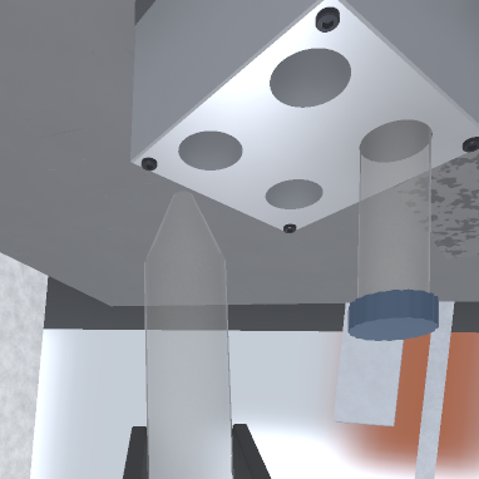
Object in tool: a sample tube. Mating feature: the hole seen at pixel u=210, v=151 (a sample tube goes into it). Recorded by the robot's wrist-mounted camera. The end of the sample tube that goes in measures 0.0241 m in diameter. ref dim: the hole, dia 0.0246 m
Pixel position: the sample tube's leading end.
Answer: (183, 197)
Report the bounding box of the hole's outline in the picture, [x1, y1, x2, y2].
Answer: [178, 130, 242, 170]
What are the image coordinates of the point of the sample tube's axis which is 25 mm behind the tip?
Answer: (185, 276)
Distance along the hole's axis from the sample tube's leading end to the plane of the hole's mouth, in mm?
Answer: 40.7 mm
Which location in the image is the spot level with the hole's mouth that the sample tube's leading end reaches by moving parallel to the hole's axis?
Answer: (187, 66)
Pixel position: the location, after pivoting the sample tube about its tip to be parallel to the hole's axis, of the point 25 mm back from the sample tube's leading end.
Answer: (180, 279)
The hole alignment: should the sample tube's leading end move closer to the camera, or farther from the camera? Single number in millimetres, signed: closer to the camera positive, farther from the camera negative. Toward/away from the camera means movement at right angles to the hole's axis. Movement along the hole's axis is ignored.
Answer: -41.9
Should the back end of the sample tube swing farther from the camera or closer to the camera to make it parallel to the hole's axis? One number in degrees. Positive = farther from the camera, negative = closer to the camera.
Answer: 4
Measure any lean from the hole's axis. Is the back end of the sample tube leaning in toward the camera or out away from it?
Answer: toward
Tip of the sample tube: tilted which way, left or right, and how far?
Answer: 4° to the left
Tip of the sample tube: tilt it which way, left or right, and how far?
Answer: 4° to the right
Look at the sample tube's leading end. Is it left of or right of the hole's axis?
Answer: Left
